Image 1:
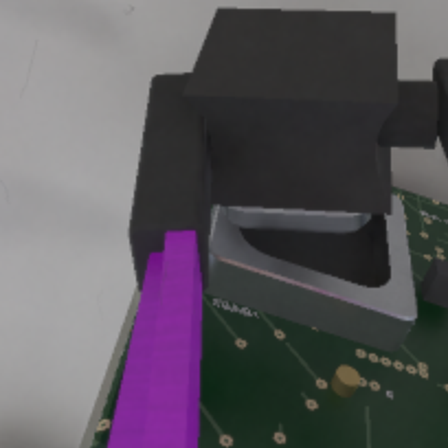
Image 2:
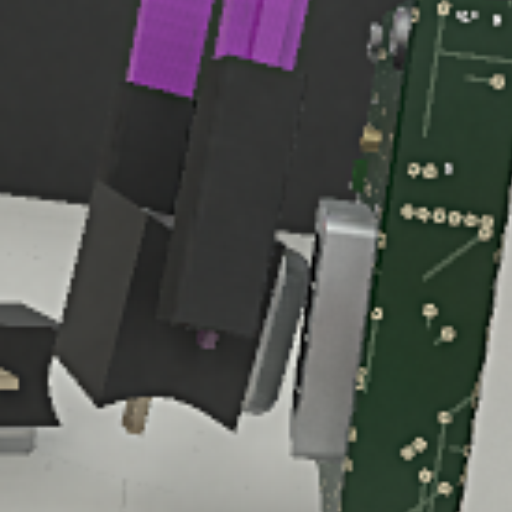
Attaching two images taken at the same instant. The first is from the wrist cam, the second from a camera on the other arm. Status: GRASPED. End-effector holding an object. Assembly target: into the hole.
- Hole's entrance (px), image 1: (317, 221)
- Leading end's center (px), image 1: (300, 184)
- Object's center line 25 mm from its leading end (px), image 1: (298, 59)
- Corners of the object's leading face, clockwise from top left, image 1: (244, 141), (369, 147), (367, 235), (223, 227)
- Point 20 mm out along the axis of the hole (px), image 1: (359, 127)
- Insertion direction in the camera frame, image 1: [-0.33, 0.85, 0.42]
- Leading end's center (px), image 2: (267, 323)
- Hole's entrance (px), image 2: (305, 320)
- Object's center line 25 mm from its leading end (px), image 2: (107, 290)
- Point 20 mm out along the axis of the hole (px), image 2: (174, 303)
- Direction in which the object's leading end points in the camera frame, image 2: [0.92, 0.18, 0.34]
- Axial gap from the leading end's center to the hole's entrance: 5.8 mm
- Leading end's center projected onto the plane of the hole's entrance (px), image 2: (305, 328)
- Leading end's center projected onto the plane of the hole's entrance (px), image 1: (289, 210)
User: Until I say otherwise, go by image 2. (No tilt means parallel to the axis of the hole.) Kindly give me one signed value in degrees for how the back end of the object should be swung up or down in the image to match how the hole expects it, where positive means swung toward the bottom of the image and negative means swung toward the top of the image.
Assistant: +3.8°
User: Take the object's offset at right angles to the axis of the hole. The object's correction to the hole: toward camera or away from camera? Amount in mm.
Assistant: Away from camera, 5.0 mm.
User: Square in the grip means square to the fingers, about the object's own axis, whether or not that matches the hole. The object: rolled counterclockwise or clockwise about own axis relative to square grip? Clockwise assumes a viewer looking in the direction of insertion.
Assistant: Clockwise
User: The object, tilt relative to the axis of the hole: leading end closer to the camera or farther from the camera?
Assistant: Farther
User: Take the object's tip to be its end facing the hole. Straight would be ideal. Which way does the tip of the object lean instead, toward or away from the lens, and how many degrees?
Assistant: Away from the lens, 21.2°
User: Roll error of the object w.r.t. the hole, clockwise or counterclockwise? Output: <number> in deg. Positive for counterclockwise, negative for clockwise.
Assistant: -1.5
